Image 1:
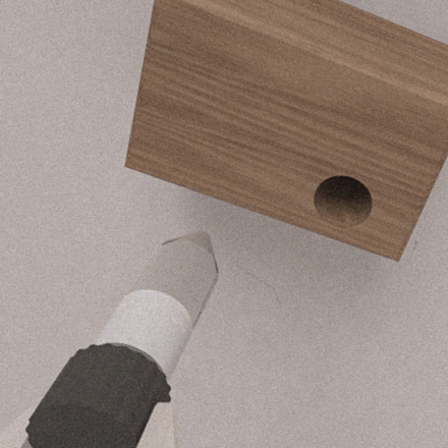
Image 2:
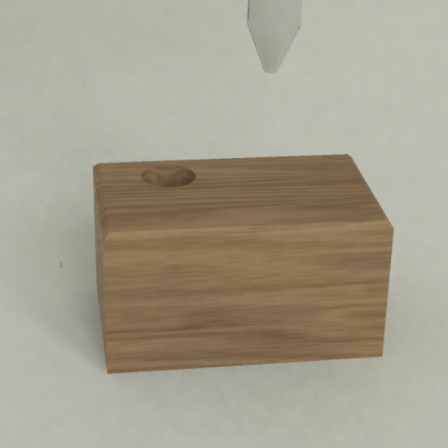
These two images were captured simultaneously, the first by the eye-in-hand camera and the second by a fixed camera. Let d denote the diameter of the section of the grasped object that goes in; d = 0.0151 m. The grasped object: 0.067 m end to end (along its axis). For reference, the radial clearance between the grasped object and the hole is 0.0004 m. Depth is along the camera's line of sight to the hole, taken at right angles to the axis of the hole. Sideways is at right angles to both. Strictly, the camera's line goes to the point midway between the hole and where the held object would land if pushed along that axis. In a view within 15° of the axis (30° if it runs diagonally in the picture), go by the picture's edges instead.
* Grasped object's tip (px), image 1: x=202, y=237
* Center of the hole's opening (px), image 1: x=343, y=202
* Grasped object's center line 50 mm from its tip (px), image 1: x=123, y=376
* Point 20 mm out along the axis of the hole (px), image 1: x=334, y=240
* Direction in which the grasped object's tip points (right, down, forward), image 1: [0.06, -0.58, 0.81]
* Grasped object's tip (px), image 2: x=270, y=70
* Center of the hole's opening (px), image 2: x=168, y=176
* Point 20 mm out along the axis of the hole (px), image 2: x=168, y=110
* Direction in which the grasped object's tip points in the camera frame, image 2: [-0.06, 0.88, 0.48]
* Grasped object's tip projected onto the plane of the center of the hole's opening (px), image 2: x=267, y=164
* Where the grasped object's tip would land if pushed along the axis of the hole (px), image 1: x=230, y=181
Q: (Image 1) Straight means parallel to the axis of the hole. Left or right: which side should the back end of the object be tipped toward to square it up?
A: Right
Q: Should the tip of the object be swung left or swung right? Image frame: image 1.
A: It should be swung left.
